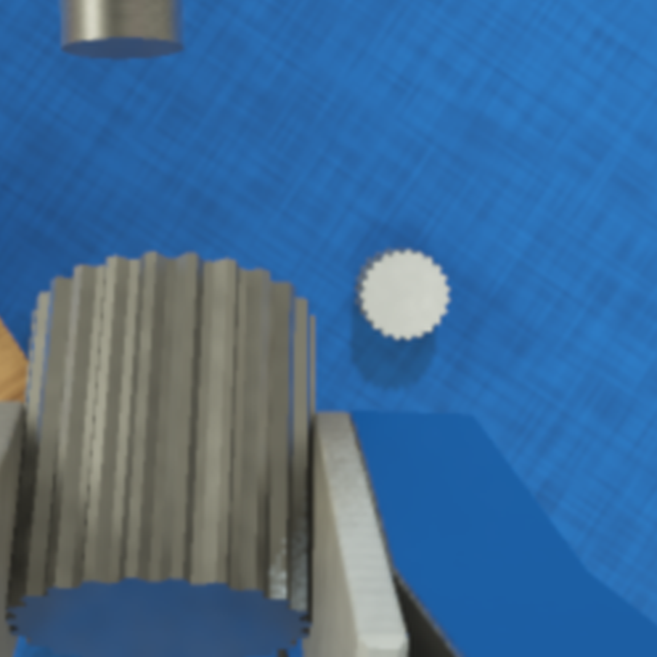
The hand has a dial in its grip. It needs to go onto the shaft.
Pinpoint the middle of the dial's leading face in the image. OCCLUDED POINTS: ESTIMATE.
(175, 319)
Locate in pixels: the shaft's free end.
(123, 48)
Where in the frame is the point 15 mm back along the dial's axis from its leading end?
(165, 518)
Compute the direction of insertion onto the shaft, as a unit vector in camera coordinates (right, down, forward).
[-0.03, -1.00, 0.08]
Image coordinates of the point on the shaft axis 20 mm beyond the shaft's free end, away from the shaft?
(129, 323)
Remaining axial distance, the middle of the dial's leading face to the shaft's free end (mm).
20 mm
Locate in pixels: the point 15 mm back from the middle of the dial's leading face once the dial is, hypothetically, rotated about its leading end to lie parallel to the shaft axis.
(180, 529)
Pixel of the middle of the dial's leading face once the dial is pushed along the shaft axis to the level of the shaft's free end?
(168, 48)
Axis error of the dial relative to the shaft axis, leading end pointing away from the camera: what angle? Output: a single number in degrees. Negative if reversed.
25.7
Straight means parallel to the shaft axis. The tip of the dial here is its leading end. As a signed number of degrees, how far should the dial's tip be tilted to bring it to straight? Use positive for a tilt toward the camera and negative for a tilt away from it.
+25.7°
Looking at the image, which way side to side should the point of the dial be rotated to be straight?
Left
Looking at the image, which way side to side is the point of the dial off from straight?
Right
